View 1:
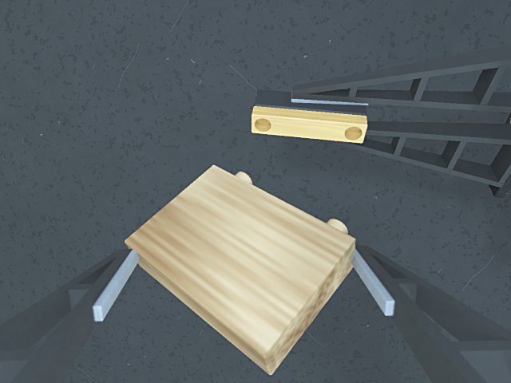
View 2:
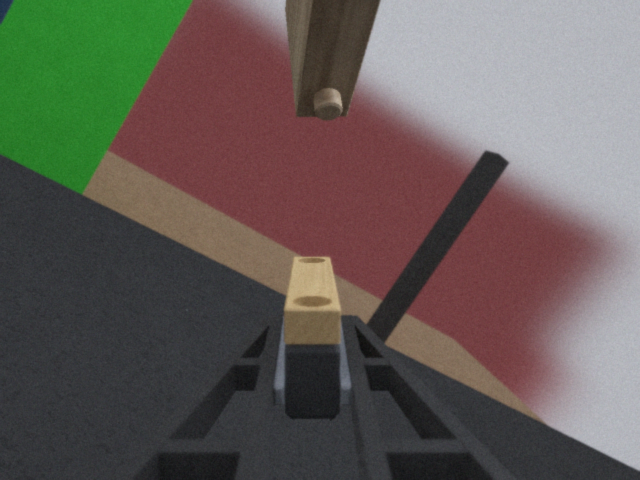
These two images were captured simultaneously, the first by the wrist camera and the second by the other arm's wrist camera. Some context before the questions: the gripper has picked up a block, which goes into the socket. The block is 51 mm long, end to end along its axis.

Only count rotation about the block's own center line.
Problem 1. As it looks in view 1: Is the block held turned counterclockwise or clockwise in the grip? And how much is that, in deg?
counterclockwise, 12 deg
